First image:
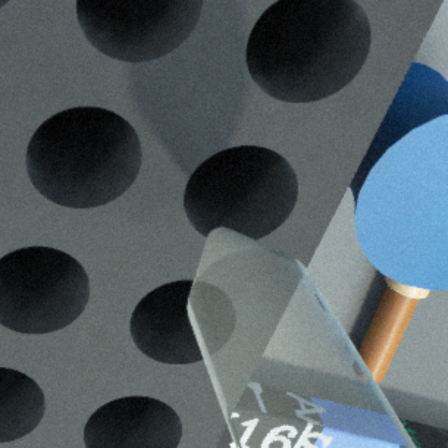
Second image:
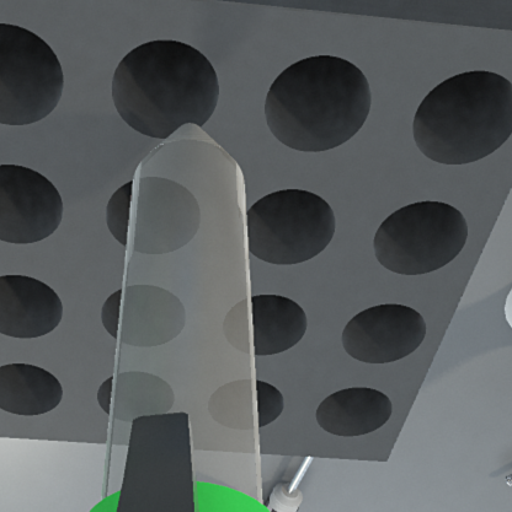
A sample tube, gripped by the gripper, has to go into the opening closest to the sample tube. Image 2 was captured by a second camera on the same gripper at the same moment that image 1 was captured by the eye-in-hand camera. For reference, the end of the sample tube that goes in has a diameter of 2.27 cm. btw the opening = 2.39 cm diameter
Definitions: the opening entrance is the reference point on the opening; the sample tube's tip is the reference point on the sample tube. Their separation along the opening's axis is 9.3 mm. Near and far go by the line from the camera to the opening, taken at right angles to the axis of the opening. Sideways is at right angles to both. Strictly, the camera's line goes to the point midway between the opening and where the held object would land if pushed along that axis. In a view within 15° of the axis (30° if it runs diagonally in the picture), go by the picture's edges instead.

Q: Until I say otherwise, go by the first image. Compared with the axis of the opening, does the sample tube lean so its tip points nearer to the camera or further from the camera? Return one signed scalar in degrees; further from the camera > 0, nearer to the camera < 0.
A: 1
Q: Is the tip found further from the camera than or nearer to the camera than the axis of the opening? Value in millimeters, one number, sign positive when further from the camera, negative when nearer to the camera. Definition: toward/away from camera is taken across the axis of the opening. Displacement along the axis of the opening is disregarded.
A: 1
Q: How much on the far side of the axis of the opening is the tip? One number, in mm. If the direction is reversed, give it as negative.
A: 1
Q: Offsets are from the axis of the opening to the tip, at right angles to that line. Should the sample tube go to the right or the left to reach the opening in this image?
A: The right
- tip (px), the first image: (221, 239)
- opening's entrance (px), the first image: (240, 195)
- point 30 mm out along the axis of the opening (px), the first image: (288, 283)
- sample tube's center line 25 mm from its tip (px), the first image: (258, 318)
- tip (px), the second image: (189, 134)
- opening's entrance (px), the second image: (165, 91)
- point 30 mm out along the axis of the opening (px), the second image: (163, 167)
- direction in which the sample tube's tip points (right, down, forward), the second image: [0.02, -0.73, 0.69]
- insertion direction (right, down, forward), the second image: [0.00, -0.72, 0.69]
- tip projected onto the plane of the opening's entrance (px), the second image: (189, 112)
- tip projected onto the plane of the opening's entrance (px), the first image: (209, 214)
